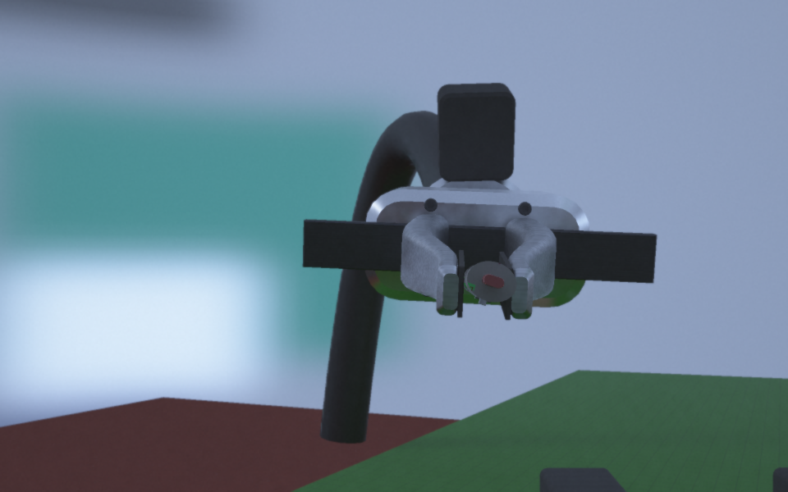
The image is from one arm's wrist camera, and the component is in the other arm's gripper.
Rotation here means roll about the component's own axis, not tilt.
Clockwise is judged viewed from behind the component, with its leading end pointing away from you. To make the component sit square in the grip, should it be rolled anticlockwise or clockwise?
Clockwise
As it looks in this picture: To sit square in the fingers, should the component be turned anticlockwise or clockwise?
Anticlockwise
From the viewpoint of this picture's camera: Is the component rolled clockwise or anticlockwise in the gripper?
Clockwise
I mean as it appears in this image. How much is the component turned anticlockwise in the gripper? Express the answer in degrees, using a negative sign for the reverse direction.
-16
